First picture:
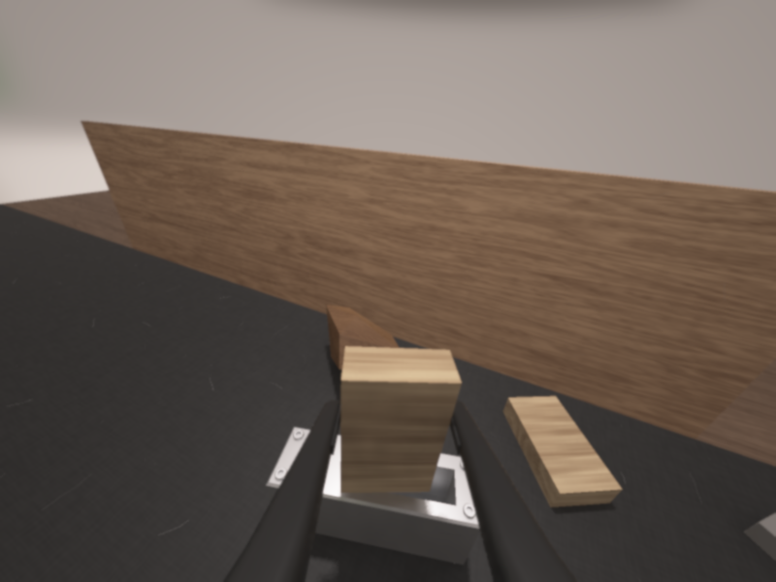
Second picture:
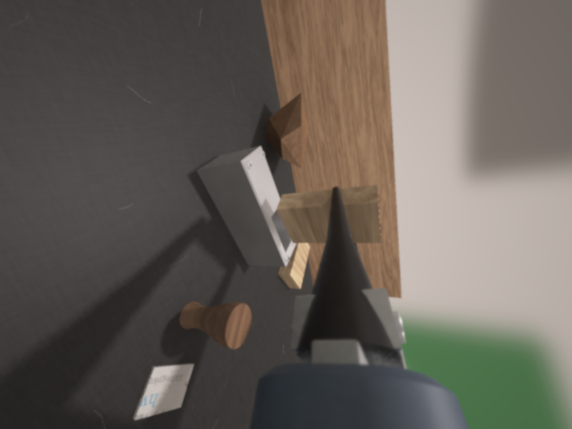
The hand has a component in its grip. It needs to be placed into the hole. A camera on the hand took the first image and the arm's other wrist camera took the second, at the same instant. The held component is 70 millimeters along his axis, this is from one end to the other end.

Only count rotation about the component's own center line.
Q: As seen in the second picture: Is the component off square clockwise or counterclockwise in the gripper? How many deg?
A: counterclockwise, 3°

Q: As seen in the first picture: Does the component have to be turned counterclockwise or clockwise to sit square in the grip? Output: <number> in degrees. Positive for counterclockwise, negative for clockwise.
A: -3
